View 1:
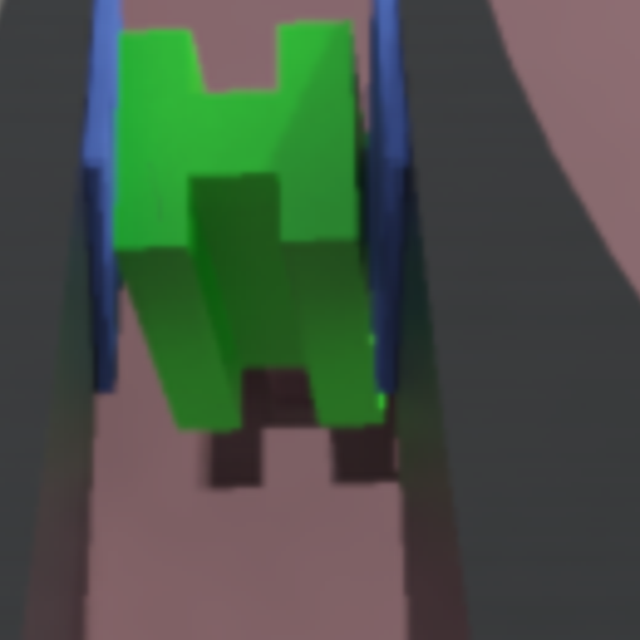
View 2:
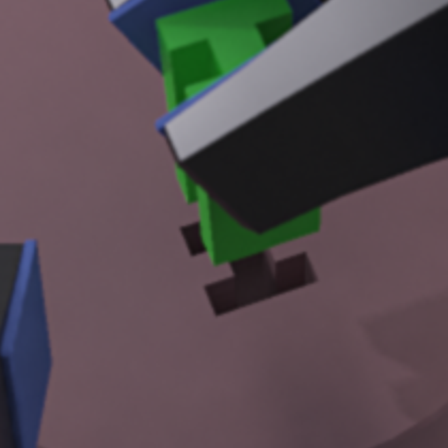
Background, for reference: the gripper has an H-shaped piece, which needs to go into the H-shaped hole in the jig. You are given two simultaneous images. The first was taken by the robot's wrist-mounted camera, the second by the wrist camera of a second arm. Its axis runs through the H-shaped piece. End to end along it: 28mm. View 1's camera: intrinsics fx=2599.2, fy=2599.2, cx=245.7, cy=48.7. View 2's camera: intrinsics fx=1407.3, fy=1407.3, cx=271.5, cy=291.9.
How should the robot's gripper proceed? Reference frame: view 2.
It's lined up and straight, so push it straight in.

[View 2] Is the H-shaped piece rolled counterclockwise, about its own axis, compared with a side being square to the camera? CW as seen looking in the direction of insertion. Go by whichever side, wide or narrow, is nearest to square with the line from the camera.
Yes
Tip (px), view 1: x=279, y=330
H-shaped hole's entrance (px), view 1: x=294, y=390
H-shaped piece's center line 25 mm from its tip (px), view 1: x=239, y=159
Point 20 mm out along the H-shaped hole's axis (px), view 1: x=267, y=273
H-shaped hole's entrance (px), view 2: x=248, y=254
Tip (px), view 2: x=247, y=203
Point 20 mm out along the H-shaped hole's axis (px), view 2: x=243, y=162
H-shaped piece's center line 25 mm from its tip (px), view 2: x=240, y=70
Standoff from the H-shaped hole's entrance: 11 mm
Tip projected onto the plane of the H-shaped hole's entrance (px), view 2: x=250, y=253
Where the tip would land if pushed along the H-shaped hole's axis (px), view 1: x=294, y=393
